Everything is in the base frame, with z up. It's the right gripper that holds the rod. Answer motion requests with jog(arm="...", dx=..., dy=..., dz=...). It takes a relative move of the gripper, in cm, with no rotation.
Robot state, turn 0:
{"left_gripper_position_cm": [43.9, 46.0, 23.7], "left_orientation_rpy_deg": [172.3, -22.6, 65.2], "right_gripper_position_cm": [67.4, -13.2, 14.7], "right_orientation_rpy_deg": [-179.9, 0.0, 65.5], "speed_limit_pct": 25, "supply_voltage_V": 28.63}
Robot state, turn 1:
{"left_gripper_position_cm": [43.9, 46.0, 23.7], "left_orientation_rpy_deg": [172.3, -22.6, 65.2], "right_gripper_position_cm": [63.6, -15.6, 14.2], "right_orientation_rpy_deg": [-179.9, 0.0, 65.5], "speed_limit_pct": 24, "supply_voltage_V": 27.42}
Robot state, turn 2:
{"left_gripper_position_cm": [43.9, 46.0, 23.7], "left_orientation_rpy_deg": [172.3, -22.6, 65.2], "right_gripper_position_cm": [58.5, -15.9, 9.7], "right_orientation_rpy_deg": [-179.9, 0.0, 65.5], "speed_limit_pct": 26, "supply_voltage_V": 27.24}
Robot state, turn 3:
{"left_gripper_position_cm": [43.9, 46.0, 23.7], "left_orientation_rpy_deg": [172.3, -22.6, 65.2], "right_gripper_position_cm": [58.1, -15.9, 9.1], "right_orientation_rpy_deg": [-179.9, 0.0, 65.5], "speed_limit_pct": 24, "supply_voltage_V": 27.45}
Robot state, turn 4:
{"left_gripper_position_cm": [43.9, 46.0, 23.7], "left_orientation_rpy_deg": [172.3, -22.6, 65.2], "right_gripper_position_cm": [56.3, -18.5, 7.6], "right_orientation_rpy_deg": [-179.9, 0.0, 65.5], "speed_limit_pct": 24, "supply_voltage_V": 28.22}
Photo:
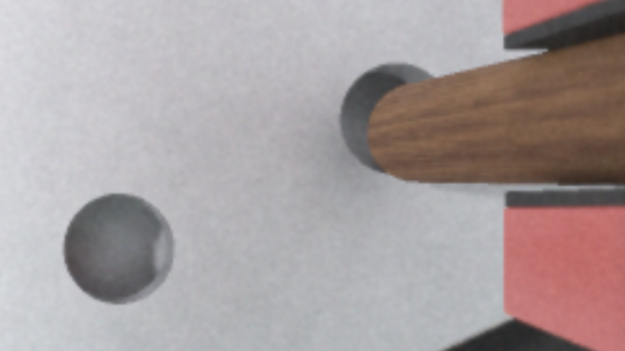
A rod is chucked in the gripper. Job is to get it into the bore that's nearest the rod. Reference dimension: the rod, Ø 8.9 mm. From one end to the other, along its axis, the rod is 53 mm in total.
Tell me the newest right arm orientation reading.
[-179.9, 0.0, 65.5]
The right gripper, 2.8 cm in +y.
jog(arm="right", dx=0.0, dy=2.8, dz=0.0)
